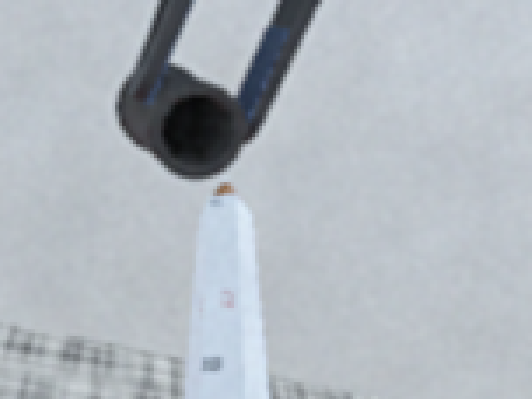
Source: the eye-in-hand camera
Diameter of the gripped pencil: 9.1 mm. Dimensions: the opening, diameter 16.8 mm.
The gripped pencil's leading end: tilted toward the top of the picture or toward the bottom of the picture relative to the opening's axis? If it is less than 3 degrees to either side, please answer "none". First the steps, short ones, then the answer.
Leading end at [225, 180]
50 mm back along its center line: [225, 292]
If it were straight, that would be at [316, 253]
The difference has a component of 35.3 px toward the bottom of the picture
At about 6.9 px/mm, that's 35.3 / 6.9 = 5.1 mm
Its back end leans asin(5.1 / 50) = 6° that way, so its leading end points toward the top of the picture
=> Up

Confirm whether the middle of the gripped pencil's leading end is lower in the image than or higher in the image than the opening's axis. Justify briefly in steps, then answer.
Leading end at [225, 180], opening at [198, 131]
Gap along the axis ≈ 24.3 mm
Pushed straight in, it lands at [198, 159]
Its miss has a component of 27.6 px toward the bottom of the picture
Scale that way ≈ 4.36 px/mm
Offset = 27.6 / 4.36 = 6.3 mm
=> Lower

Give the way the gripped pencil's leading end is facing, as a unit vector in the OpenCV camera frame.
[0.00, -0.31, 0.95]

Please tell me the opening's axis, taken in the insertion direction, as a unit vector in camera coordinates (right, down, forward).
[-0.25, -0.20, 0.95]

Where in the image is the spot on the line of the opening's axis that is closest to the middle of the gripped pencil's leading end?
[226, 149]
